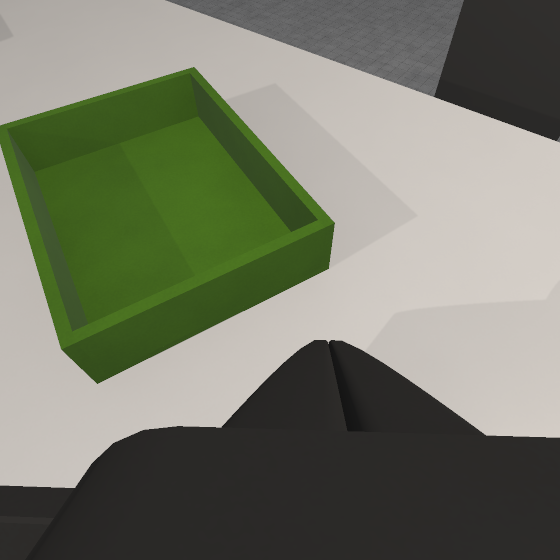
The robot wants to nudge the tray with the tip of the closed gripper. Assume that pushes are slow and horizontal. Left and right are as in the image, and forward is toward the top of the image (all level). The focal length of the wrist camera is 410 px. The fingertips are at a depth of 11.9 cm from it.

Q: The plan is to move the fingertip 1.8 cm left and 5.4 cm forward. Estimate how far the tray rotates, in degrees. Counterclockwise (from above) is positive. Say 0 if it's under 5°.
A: 12

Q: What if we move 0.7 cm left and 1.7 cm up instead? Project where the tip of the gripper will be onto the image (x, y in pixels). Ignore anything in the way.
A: [306, 333]

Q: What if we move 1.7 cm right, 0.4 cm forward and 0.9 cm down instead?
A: [377, 360]
